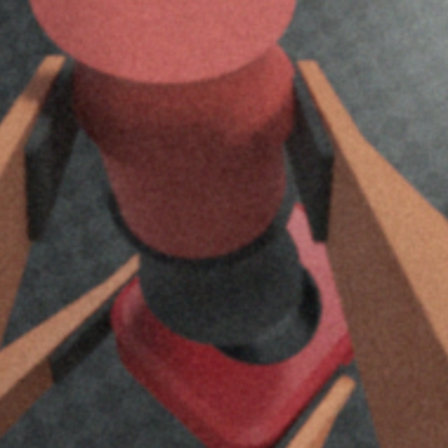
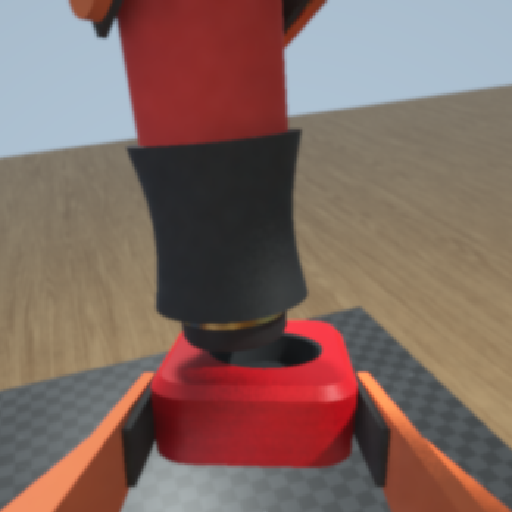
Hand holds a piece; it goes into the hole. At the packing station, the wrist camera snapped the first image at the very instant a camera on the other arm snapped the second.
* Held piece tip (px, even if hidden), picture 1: (222, 284)
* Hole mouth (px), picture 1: (258, 302)
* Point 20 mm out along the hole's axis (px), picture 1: (264, 253)
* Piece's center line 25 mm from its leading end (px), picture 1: (208, 218)
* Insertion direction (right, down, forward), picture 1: [-0.01, 0.62, 0.78]
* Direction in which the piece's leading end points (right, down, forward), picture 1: [0.10, 0.62, 0.78]
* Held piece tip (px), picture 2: (235, 331)
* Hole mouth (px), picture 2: (265, 348)
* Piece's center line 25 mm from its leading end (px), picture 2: (221, 207)
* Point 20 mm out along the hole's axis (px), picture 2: (266, 254)
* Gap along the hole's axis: 4.7 mm
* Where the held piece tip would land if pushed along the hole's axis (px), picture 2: (236, 353)
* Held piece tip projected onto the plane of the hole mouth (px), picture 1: (221, 294)
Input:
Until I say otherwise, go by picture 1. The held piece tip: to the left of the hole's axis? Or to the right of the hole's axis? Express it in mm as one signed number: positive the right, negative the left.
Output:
-7.2
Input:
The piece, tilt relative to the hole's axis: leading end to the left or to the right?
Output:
Right
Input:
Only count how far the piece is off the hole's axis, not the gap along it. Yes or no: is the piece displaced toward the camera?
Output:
No
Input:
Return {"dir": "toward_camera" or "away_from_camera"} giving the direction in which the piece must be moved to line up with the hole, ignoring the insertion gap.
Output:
{"dir": "toward_camera"}
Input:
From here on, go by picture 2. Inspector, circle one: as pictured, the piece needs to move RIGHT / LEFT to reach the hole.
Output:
Right
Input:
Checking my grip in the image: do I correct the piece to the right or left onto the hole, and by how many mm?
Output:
Right, 6.5 mm
